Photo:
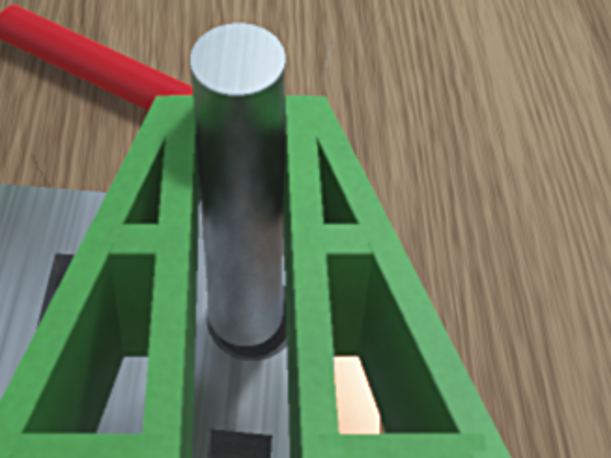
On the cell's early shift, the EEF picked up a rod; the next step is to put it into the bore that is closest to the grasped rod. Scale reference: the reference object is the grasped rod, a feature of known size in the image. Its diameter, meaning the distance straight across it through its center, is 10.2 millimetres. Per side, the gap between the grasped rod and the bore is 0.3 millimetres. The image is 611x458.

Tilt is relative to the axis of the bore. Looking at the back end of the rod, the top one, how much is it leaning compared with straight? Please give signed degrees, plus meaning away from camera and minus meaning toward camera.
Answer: +2°

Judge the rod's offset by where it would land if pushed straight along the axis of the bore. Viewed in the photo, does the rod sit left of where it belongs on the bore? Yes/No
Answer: Yes
